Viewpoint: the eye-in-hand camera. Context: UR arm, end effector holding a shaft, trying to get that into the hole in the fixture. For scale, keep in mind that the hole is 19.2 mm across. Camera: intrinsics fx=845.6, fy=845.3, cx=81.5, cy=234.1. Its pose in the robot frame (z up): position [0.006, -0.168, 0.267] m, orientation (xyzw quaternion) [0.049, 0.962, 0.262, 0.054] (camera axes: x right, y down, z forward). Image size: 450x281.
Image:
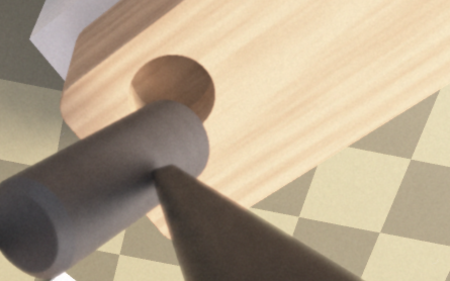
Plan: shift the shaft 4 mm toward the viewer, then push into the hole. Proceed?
No. Tilt the shaft's tail end 30° to the right and 6° away from the viewer, pivoting on its tip. Then make that move, and slide it straight in.
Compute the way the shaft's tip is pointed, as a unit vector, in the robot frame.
[-0.49, 0.10, -0.86]
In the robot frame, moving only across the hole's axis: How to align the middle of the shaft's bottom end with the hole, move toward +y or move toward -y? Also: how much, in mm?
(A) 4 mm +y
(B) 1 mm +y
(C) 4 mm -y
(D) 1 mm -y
C
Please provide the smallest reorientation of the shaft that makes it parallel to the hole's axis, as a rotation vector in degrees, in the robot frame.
[-6, -30, 0]
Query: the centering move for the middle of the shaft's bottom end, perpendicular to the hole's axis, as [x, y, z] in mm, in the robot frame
[0.2, -4.1, 0.0]
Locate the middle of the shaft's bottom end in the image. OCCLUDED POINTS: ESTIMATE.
(174, 140)
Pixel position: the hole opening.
(171, 96)
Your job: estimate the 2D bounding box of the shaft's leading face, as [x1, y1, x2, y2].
[145, 106, 205, 172]
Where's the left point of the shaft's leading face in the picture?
(145, 135)
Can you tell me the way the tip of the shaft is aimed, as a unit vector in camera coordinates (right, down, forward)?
[0.57, -0.38, 0.73]
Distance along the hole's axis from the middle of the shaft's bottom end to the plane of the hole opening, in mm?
14 mm
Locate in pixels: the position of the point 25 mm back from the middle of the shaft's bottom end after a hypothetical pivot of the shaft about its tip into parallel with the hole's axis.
(176, 196)
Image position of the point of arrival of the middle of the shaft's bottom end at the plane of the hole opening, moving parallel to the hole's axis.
(173, 113)
